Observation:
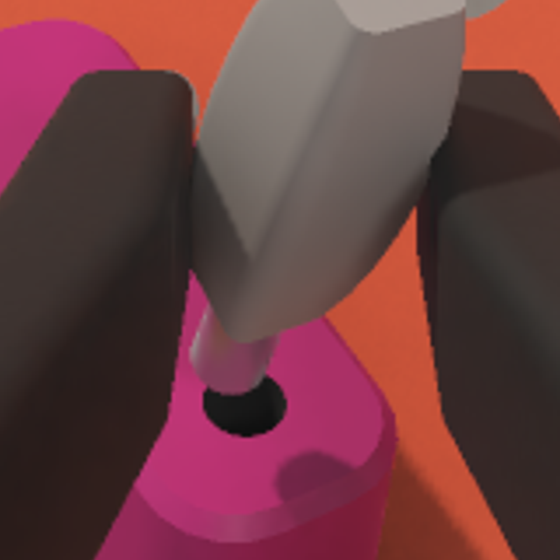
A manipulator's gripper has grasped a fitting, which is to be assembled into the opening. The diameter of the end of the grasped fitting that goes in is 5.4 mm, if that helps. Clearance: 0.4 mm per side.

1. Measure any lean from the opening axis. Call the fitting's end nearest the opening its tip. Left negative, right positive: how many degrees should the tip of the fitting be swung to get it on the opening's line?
9°
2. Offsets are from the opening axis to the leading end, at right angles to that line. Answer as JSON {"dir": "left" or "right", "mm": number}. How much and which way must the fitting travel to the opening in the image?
{"dir": "right", "mm": 1.5}
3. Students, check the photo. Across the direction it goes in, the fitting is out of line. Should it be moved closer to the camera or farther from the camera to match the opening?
Farther
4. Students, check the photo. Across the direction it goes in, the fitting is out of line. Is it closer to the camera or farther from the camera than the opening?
Closer
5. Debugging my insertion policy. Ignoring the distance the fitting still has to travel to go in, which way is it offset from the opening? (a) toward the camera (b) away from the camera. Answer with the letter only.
a
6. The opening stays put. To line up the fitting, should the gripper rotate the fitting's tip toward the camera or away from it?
Rotate the tip 9° toward the camera.
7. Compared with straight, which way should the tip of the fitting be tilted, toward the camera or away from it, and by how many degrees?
Toward the camera, 9°
